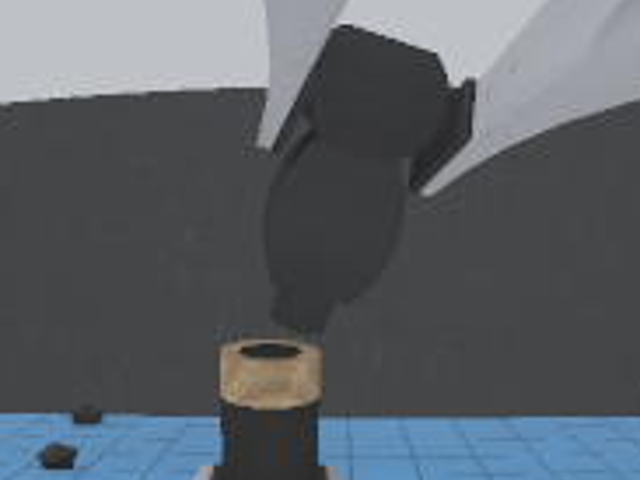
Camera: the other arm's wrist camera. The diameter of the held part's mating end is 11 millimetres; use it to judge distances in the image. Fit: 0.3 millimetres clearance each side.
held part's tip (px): (296, 322)
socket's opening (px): (270, 351)
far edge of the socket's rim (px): (270, 343)
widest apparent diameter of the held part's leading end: 56 px
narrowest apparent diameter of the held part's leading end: 19 px
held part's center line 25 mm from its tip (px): (338, 195)
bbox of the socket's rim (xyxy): [238, 343, 302, 358]
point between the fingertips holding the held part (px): (349, 145)
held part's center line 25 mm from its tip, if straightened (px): (298, 186)
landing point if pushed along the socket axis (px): (296, 343)
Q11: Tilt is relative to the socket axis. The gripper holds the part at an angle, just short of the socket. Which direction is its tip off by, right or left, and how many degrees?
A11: Left, 16 degrees
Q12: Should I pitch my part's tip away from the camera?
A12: No.
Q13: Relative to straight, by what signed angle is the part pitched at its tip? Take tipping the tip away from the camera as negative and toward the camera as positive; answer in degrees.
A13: -9°
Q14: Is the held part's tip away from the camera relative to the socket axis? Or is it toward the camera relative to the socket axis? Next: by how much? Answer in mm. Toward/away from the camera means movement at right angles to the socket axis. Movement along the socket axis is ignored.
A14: Hard to tell from this view: probably between 0 mm and 11 mm away. A closer look or another angle would help.
